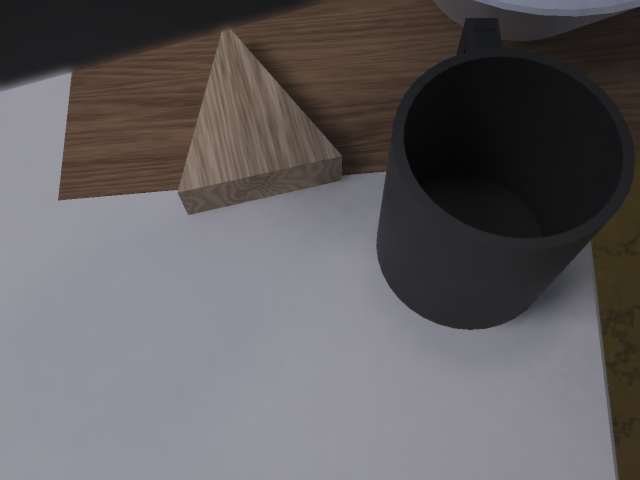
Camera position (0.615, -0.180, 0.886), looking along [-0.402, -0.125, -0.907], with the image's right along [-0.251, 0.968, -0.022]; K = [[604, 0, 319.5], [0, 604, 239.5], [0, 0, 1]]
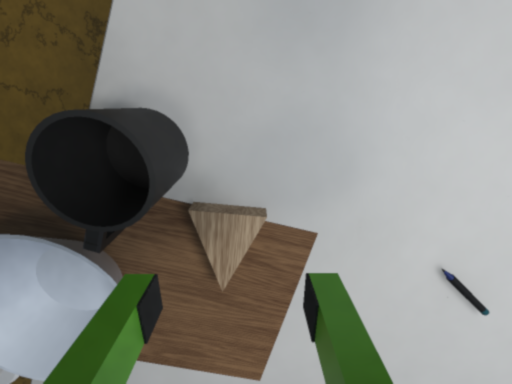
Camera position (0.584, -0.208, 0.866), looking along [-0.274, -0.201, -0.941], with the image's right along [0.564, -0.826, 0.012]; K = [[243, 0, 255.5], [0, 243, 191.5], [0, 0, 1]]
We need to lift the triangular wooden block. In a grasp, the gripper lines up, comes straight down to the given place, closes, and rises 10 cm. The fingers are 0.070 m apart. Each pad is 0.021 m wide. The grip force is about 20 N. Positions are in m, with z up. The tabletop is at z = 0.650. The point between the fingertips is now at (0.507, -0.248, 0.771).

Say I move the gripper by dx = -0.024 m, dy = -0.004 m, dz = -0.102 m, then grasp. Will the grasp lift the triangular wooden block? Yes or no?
No

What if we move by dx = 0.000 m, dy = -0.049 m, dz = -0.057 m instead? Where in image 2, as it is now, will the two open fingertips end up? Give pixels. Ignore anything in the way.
(246, 264) and (339, 264)

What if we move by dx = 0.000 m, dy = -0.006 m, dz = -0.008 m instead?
(176, 284) and (309, 284)
